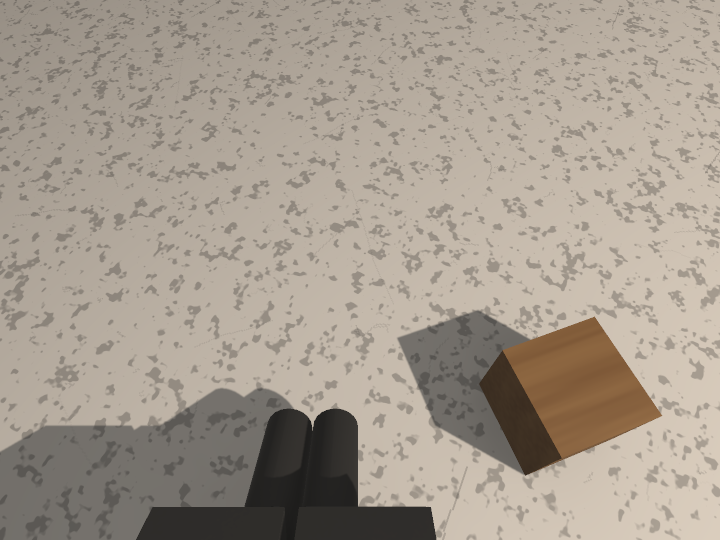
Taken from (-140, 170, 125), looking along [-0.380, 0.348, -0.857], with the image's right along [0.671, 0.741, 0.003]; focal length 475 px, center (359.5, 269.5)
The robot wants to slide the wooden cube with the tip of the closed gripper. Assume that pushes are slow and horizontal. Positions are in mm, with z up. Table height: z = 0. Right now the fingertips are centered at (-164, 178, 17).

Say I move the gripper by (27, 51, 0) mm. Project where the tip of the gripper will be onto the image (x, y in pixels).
(551, 373)

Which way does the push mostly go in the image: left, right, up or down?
right

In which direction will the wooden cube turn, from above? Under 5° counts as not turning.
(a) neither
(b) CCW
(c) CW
c

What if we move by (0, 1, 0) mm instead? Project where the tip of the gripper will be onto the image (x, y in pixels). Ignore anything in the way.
(317, 428)

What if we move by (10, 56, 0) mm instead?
(508, 311)

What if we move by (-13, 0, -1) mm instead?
(278, 392)

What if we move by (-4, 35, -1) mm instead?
(412, 325)

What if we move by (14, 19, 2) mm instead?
(420, 418)
